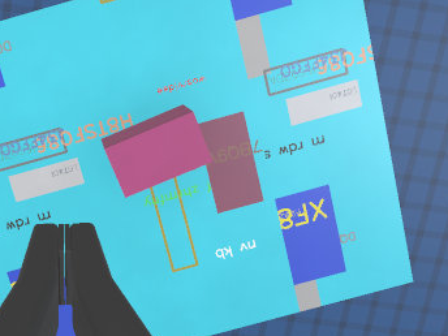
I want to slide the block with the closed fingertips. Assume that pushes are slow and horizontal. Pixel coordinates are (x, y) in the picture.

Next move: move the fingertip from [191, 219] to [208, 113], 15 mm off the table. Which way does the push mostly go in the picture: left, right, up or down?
up

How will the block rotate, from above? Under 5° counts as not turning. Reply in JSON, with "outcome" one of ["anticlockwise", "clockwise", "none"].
{"outcome": "anticlockwise"}
